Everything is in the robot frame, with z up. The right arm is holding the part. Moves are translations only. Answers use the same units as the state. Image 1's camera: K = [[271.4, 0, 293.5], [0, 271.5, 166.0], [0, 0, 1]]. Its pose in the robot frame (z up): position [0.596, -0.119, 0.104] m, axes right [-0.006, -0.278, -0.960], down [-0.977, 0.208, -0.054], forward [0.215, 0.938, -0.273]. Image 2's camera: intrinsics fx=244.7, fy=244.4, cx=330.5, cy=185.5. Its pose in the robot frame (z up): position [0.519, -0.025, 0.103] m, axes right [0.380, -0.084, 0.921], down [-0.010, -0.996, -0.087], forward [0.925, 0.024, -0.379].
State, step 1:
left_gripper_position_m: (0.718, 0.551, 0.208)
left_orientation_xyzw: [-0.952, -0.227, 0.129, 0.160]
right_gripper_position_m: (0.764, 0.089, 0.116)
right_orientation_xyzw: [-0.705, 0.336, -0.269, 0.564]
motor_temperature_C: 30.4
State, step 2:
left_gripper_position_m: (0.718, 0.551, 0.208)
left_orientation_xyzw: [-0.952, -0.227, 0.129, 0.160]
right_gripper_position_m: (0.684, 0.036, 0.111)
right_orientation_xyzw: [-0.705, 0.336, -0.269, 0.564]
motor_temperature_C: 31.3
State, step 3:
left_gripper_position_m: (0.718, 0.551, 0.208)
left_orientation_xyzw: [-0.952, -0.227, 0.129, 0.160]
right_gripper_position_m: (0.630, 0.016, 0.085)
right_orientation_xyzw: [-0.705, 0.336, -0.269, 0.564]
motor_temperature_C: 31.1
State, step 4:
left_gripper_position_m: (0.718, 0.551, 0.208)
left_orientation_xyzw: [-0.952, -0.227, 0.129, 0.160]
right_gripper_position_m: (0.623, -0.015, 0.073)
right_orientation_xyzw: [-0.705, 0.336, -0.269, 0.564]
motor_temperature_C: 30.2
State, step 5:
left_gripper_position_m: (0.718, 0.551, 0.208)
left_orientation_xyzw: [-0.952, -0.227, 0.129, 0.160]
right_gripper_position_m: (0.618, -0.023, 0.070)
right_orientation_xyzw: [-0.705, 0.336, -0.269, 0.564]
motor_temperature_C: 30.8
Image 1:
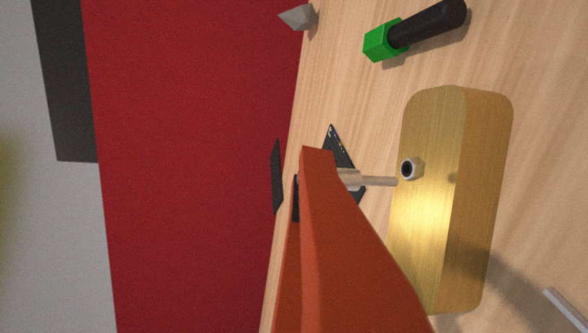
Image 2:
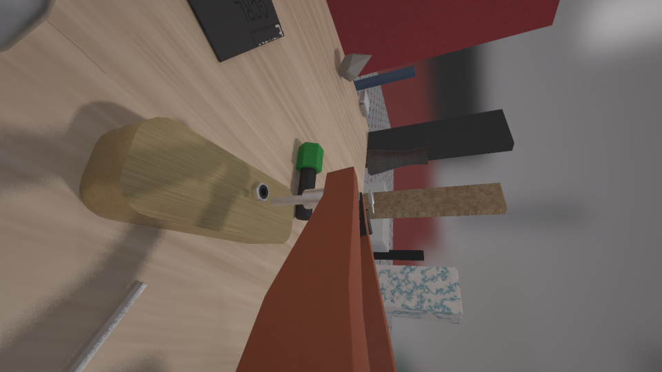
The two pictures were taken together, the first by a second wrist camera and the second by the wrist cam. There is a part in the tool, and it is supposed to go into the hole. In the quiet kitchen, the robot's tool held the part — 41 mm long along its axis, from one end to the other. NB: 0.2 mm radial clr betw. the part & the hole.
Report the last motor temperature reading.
30.8 C

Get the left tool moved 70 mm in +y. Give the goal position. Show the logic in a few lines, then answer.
Now at (0.718, 0.551, 0.208)
Move by (0.000, 0.070, 0.000)
x: 0.718 + 0.000 = 0.718
y: 0.551 + 0.070 = 0.621
z: 0.208 + 0.000 = 0.208
Answer: (0.718, 0.621, 0.208)

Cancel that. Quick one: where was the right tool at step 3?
(0.630, 0.016, 0.085)
